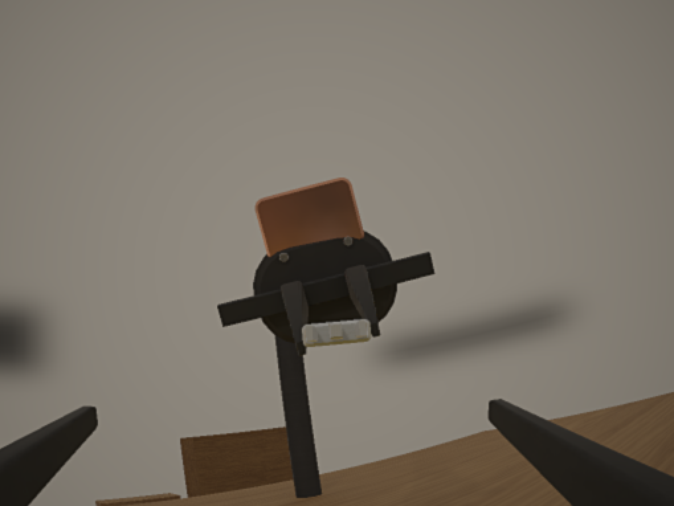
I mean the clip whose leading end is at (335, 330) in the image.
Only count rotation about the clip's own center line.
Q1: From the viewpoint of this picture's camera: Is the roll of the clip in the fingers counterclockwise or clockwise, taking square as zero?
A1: clockwise
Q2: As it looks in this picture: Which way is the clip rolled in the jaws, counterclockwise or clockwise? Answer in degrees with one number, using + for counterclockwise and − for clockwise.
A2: -8.7
